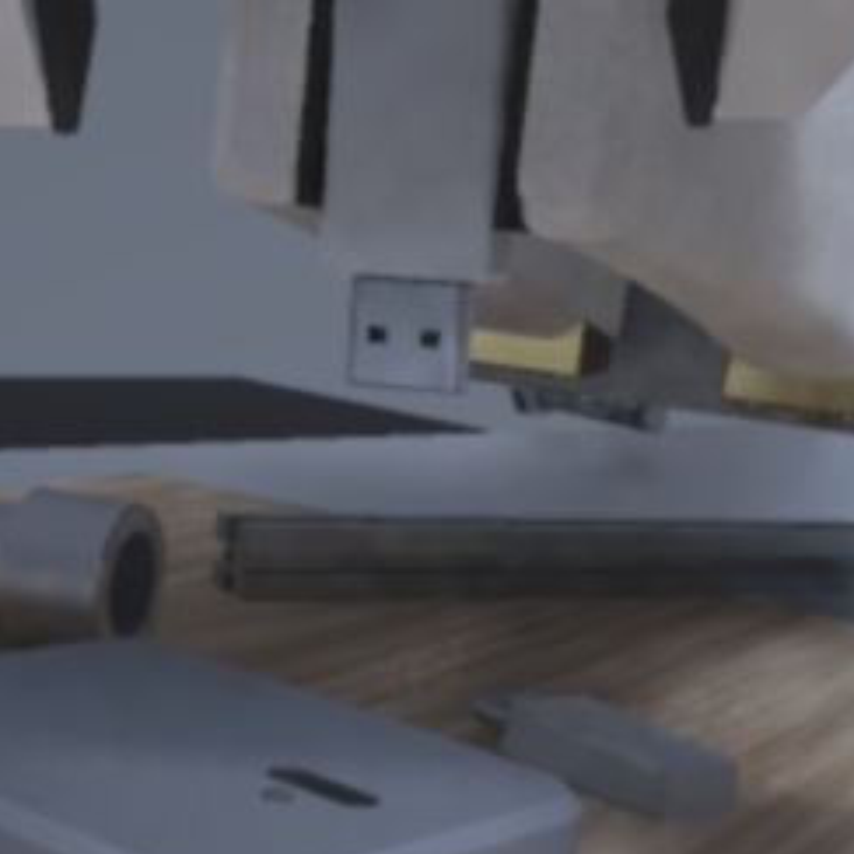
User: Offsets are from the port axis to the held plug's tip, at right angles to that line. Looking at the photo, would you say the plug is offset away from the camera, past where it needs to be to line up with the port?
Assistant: Yes
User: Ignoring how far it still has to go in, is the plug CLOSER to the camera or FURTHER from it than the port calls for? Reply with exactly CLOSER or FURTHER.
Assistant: FURTHER
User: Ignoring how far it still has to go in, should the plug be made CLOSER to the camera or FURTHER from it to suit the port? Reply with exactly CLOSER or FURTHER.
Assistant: CLOSER
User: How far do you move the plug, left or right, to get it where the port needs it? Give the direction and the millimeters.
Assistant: 3 mm left
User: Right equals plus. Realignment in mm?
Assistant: -3 mm
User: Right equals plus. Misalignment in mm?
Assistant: 3 mm
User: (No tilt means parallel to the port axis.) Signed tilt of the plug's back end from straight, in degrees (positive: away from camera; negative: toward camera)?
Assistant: +2.7°
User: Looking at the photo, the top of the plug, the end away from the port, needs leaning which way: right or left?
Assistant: right
